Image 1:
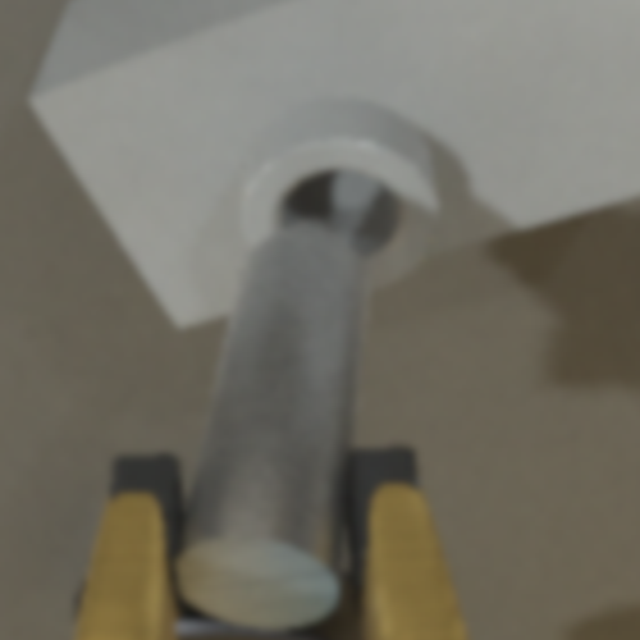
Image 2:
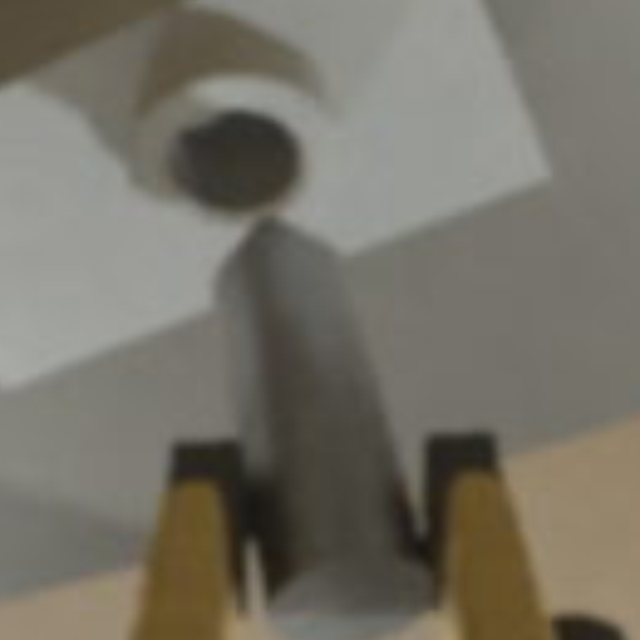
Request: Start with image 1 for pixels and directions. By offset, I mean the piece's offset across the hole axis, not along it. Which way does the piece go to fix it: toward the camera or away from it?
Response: Away from the camera, 5.3 mm.
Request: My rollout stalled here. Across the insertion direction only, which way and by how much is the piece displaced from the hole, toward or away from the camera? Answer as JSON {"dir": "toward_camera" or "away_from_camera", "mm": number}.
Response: {"dir": "toward_camera", "mm": 5.3}
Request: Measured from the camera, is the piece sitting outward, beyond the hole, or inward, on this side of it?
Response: Inward
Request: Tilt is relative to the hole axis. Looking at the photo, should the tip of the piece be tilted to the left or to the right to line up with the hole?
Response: To the left.
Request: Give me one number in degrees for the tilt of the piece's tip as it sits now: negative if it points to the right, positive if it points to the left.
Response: -5°
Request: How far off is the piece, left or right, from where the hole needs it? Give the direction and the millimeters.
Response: 4.1 mm left
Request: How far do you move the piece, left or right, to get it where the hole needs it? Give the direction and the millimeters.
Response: 4.1 mm right
